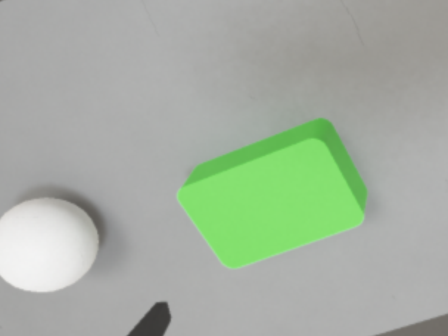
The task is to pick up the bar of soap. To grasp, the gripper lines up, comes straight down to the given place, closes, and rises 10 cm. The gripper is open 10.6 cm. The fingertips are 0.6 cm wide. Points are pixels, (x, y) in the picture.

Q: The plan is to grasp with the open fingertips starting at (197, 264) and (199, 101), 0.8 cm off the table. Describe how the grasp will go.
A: It slips out as the fingers close.
